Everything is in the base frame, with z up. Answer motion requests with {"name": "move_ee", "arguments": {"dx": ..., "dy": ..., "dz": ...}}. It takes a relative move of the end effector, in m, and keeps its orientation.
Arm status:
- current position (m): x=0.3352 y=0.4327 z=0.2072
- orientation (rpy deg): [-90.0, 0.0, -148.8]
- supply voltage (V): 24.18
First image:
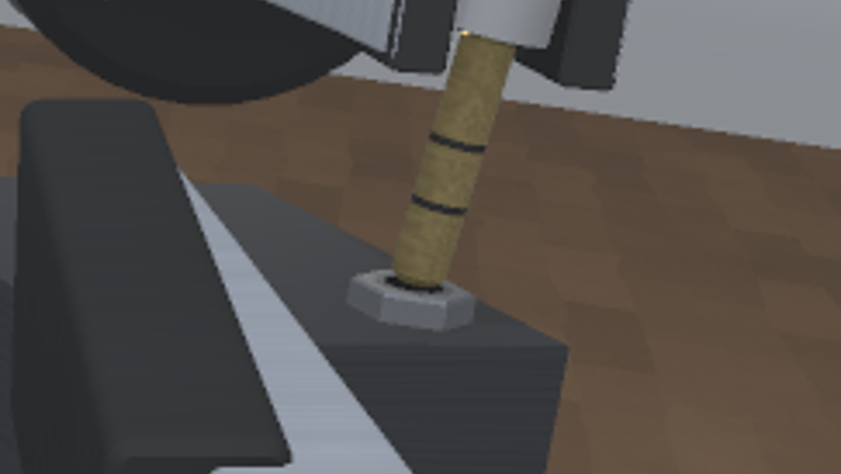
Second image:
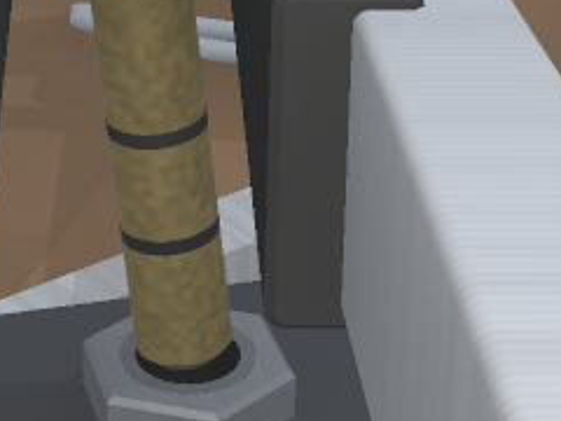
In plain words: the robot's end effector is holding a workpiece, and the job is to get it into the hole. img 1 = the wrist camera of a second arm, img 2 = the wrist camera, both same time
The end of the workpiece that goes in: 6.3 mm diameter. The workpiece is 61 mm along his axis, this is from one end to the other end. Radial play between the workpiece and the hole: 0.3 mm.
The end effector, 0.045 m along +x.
{"name": "move_ee", "arguments": {"dx": 0.0450, "dy": 0.0000, "dz": 0.0000}}
